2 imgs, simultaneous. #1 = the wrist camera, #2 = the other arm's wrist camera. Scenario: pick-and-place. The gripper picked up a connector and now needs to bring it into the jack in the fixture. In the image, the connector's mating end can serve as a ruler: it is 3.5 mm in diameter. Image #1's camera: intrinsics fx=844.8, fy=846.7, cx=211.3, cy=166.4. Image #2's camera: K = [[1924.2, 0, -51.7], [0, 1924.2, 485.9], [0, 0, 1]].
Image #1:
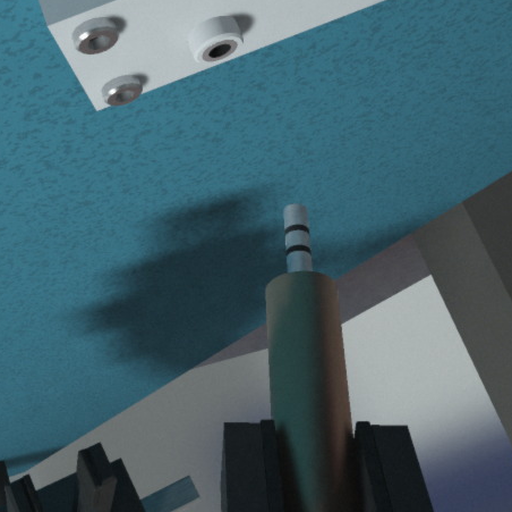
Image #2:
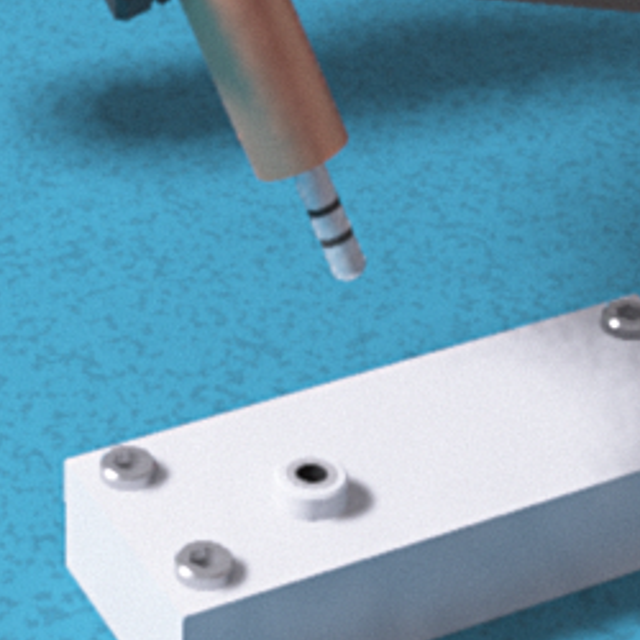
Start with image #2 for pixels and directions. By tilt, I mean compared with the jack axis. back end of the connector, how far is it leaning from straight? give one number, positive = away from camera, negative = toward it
+7°

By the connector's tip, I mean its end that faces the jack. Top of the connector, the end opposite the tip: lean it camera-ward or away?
Camera-ward

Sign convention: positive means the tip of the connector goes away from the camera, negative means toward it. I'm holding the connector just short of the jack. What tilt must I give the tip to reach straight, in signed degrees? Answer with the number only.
7

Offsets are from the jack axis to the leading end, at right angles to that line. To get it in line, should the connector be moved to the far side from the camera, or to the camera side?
To the far side from the camera, 1.0 mm.

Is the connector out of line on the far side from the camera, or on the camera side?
On the camera side, 1.0 mm.

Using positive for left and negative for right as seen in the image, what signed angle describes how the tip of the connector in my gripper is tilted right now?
-26°

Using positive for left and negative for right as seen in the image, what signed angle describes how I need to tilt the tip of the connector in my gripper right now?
26°

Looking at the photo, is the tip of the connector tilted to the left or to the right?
To the right.

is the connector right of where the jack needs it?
yes

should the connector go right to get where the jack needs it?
no

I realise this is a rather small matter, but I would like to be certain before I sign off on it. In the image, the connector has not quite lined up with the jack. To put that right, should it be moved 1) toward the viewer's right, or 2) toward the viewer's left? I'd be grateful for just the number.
2
